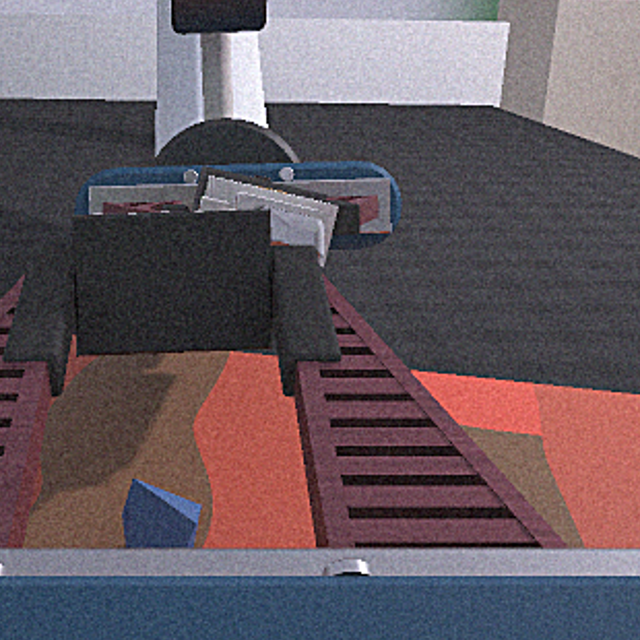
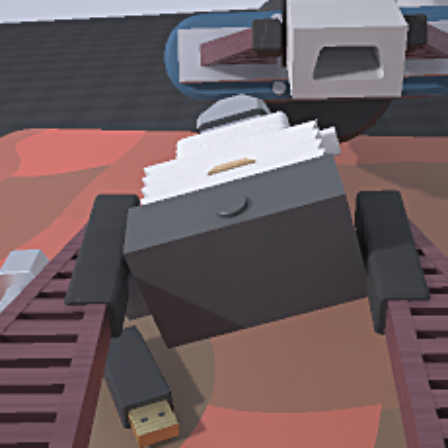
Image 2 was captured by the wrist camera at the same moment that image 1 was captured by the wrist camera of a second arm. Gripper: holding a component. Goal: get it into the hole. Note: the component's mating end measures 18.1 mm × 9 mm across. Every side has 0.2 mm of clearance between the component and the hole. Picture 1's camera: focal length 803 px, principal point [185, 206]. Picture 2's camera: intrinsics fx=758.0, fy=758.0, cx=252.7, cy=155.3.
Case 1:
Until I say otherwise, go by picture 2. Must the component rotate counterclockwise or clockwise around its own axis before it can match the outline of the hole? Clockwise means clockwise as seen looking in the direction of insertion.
Clockwise
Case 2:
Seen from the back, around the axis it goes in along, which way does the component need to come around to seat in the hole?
Clockwise
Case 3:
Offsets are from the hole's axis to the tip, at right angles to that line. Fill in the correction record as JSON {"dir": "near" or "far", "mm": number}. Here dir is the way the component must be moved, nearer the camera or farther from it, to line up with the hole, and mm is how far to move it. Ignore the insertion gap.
{"dir": "far", "mm": 6.3}
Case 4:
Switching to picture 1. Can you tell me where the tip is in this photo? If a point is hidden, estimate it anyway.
[299, 237]
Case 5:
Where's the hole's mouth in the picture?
[169, 263]
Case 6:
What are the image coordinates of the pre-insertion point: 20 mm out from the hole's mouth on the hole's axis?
[166, 251]
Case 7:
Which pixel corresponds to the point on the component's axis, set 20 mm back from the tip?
[280, 227]
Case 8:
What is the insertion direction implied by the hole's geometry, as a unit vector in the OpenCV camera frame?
[0.05, 0.06, -1.00]
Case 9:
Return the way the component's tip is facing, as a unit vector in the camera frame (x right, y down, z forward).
[0.10, 0.08, -0.99]
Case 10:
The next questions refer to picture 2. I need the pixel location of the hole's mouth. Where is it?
[348, 63]
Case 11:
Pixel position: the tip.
[232, 104]
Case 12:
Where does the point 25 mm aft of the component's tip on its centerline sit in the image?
[239, 160]
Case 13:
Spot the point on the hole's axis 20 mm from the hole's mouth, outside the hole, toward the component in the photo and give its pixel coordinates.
[360, 99]
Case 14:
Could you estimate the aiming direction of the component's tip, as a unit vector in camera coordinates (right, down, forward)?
[-0.07, -0.50, 0.86]
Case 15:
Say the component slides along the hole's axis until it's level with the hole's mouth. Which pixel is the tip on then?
[232, 60]
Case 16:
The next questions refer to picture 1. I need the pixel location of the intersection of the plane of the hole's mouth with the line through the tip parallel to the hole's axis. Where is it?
[324, 249]
